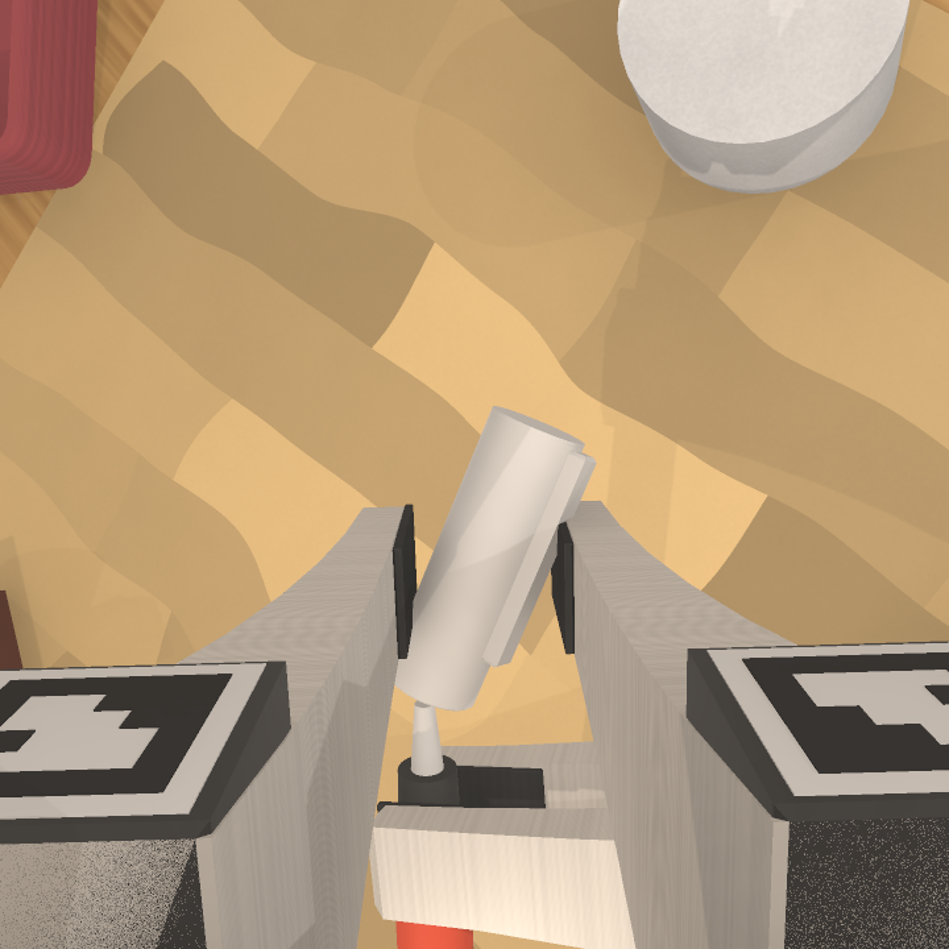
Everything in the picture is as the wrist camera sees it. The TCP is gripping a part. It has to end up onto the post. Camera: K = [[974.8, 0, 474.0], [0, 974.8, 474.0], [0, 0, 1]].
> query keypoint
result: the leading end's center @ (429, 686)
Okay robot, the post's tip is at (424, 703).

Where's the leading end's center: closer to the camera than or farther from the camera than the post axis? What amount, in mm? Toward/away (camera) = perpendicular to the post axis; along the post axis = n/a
6.2 mm closer
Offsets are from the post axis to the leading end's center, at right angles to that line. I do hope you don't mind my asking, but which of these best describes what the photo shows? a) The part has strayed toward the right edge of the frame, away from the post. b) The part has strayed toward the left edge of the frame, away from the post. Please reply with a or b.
a
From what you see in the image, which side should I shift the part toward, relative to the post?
The left
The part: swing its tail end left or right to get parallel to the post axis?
Left
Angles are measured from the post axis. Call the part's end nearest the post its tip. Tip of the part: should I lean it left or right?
Right.
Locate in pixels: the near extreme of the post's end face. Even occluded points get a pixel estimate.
(424, 707)
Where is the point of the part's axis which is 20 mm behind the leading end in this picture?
(482, 559)
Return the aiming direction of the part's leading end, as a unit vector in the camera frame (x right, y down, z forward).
[-0.38, 0.91, 0.16]
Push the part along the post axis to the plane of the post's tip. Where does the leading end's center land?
(431, 721)
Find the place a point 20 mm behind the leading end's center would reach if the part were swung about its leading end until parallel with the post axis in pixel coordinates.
(423, 550)
